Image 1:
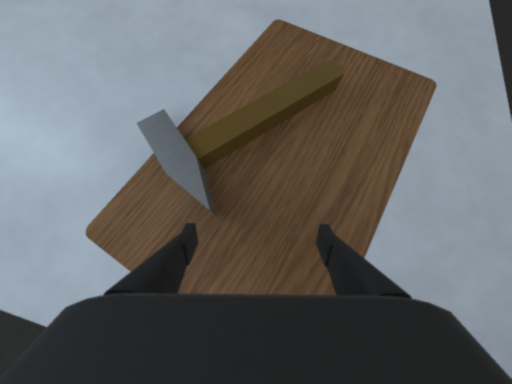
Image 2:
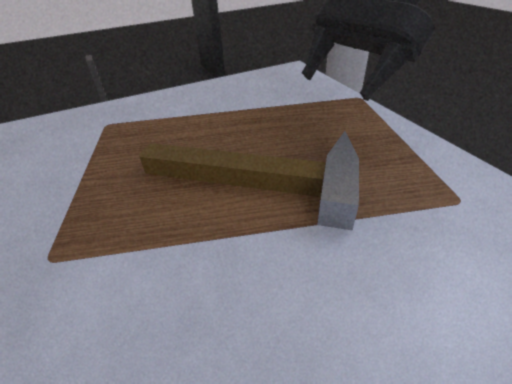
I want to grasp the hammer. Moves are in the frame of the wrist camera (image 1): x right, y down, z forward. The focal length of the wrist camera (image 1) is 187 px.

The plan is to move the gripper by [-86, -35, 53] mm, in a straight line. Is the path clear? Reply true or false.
false

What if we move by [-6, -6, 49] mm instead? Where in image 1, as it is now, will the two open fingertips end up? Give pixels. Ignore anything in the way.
[208, 214] and [292, 214]

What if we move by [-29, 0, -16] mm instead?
[131, 240] and [270, 241]

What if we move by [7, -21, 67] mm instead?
[226, 196] and [302, 196]

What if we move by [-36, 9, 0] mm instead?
[138, 247] and [257, 248]
